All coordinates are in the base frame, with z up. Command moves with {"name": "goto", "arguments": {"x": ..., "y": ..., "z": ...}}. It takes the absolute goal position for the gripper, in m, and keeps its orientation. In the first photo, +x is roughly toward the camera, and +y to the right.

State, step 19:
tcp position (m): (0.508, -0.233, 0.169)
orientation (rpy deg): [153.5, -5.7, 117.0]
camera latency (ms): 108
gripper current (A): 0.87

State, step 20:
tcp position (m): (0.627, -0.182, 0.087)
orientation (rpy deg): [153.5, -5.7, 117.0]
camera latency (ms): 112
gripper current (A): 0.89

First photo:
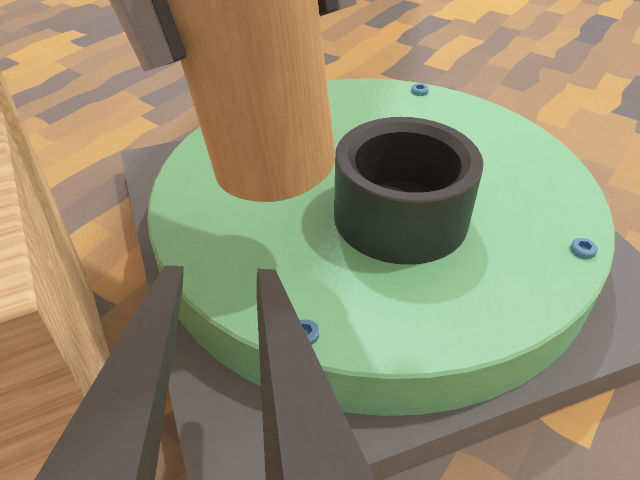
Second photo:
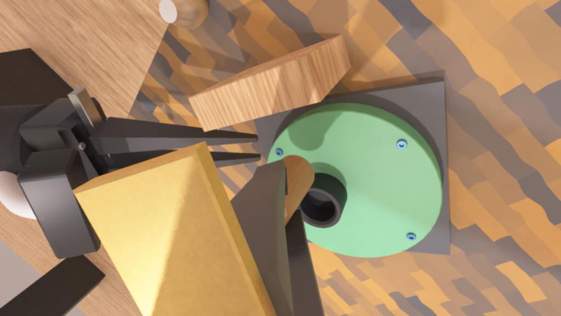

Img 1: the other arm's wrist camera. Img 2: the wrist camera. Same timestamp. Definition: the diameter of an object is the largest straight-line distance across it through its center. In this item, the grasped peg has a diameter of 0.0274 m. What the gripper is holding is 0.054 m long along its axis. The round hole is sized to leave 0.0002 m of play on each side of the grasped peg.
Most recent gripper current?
0.89 A
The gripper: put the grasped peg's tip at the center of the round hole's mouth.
{"name": "goto", "arguments": {"x": 0.610, "y": -0.149, "z": 0.079}}
